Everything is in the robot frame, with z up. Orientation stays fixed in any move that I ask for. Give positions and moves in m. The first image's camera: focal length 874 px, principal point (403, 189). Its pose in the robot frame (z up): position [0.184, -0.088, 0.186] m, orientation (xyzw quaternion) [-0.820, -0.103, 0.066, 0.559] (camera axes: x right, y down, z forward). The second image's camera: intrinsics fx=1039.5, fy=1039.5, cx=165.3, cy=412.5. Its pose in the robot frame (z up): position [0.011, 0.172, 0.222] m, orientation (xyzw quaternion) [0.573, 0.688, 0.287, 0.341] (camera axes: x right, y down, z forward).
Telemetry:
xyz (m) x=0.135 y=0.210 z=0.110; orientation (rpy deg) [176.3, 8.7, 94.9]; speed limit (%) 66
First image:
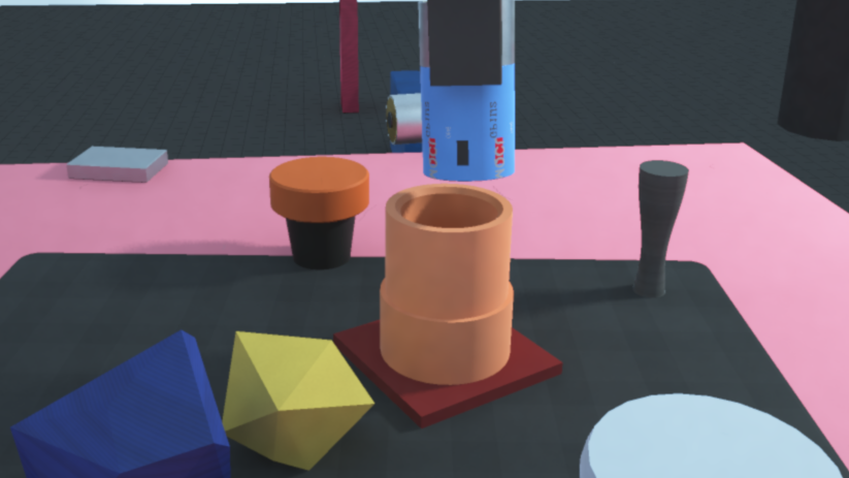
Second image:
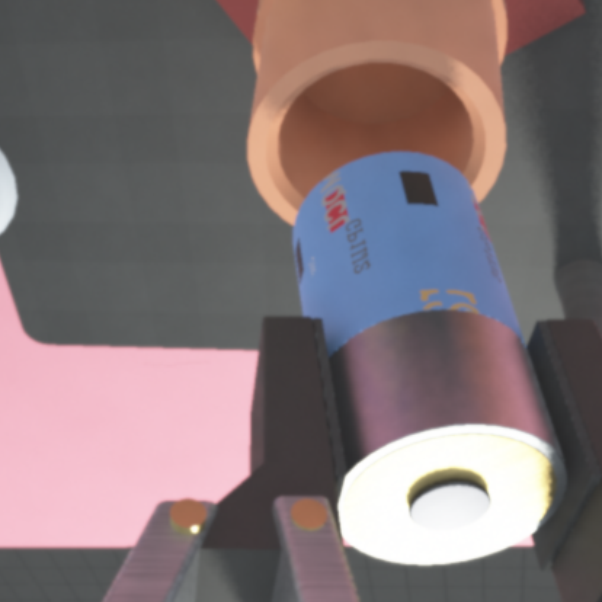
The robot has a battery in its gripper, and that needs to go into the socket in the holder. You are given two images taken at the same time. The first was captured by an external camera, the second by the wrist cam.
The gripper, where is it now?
x=0.135 y=0.210 z=0.110
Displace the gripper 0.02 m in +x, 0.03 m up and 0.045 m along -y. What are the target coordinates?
x=0.155 y=0.165 z=0.140
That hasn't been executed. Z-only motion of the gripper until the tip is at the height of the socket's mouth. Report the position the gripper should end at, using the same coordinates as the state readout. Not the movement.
x=0.135 y=0.210 z=0.098
